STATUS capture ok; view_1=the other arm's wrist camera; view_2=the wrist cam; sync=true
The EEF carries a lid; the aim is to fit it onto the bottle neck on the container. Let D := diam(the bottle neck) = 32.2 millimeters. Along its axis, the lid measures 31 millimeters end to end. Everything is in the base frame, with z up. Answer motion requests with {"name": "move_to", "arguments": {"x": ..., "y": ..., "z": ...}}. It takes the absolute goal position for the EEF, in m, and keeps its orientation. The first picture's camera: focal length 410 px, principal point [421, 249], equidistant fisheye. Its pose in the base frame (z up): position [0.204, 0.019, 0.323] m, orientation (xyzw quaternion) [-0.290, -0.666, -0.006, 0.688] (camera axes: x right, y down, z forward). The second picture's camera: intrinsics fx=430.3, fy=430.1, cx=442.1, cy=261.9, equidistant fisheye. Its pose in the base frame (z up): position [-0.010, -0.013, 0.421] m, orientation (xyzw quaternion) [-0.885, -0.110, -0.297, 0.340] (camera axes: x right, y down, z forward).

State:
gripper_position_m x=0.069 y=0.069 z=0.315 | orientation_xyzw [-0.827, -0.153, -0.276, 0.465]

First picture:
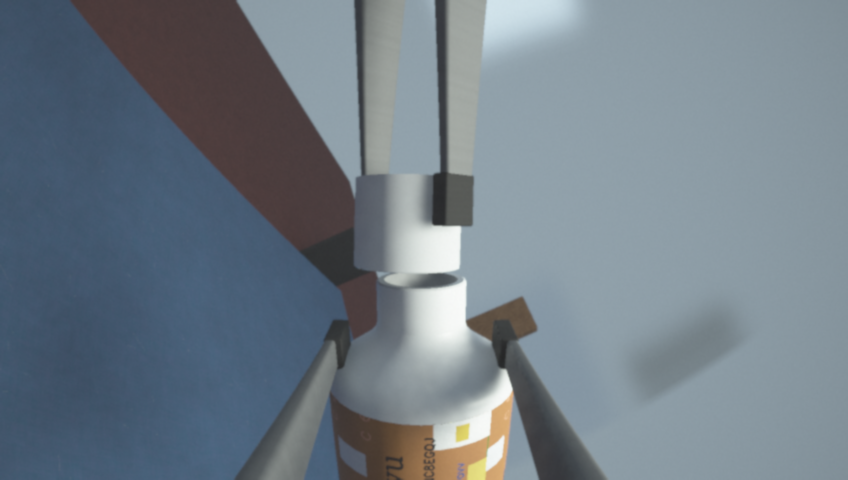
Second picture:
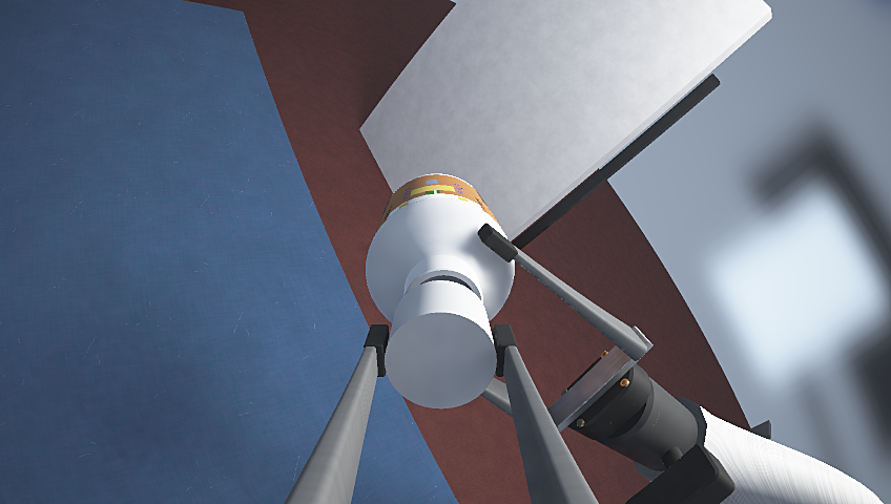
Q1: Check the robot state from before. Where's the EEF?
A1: x=0.069 y=0.069 z=0.315
